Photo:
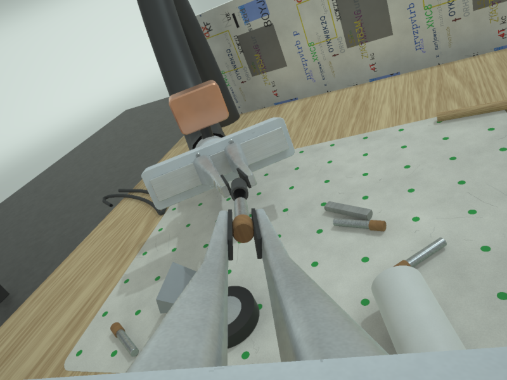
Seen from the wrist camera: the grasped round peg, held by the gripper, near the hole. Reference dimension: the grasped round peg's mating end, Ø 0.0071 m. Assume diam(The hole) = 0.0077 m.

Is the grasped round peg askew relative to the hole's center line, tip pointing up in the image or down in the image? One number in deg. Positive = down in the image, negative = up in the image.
0
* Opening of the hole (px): [239, 194]
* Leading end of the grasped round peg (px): [240, 203]
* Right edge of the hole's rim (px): [246, 194]
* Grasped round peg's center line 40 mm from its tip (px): [242, 228]
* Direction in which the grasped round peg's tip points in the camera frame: [-0.06, -0.23, 0.97]
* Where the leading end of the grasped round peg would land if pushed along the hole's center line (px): [239, 194]
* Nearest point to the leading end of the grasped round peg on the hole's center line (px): [240, 203]
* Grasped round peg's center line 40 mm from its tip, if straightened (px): [242, 228]
